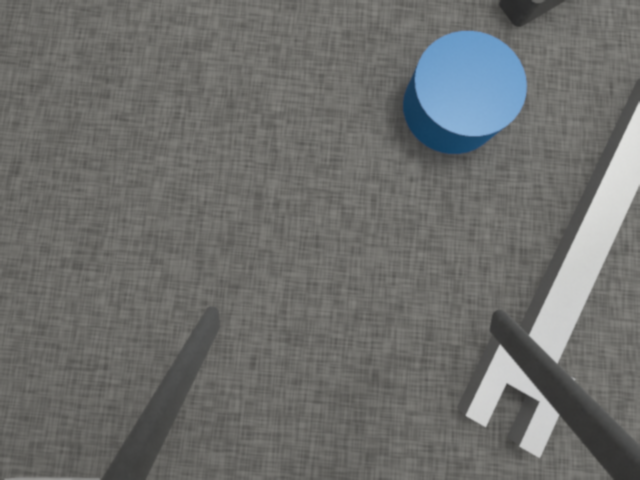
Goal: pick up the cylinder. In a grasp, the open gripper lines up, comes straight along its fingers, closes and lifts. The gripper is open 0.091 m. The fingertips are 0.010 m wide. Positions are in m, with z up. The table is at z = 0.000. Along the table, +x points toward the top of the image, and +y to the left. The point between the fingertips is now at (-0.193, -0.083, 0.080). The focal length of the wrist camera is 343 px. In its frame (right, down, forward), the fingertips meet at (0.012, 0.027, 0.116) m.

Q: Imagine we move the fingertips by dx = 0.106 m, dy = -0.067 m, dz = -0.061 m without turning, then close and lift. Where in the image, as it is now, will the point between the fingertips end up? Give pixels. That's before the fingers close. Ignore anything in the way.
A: (461, 111)

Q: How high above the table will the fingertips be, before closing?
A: 0.019 m

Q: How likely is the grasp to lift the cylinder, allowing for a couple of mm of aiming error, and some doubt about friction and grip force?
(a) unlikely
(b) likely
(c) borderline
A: b

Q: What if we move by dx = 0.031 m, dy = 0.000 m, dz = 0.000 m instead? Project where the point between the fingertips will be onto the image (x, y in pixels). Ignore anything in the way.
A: (354, 229)

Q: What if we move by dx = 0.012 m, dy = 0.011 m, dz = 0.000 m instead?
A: (323, 283)
